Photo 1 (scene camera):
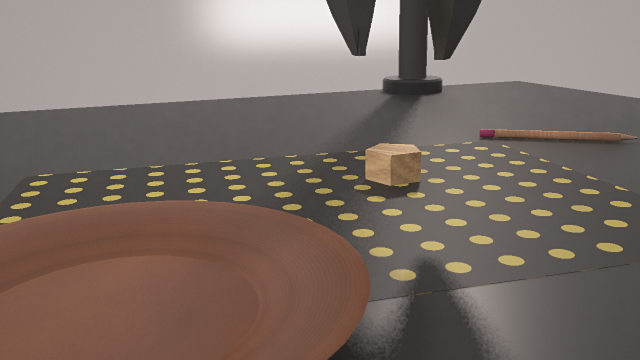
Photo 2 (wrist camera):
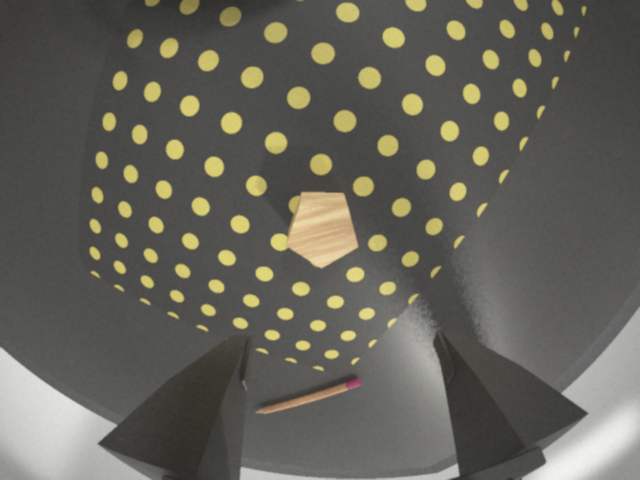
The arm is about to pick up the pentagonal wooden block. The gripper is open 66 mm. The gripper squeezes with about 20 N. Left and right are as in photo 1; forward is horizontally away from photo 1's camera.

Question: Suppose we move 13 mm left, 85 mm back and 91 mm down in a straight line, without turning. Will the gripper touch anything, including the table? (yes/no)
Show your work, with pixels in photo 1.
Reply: Path of the gripper's tip: [397, 57] to [390, 227]
Height above the table: 81 mm to -10 mm
After 112 mm, a finger hits the table at [348, 196].
Answer: yes
